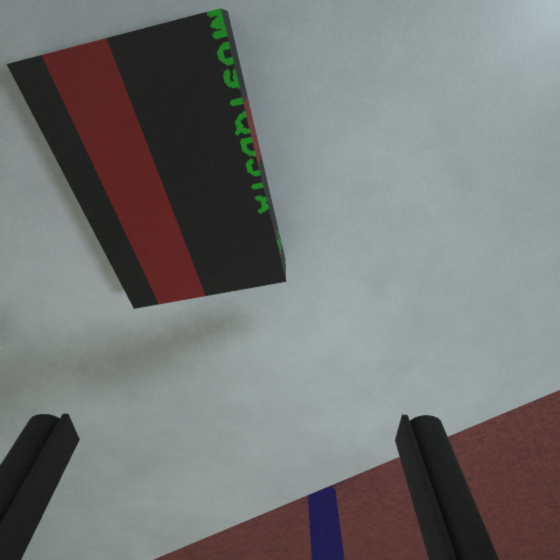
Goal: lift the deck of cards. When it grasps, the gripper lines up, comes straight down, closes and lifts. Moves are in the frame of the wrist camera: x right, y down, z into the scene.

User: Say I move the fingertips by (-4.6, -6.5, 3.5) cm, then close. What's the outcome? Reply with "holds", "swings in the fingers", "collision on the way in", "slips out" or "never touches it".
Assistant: collision on the way in

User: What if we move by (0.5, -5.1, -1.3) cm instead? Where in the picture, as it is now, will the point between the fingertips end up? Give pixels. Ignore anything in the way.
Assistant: (253, 222)

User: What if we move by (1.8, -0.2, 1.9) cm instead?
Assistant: (304, 395)

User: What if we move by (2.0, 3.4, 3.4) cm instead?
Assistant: (305, 486)
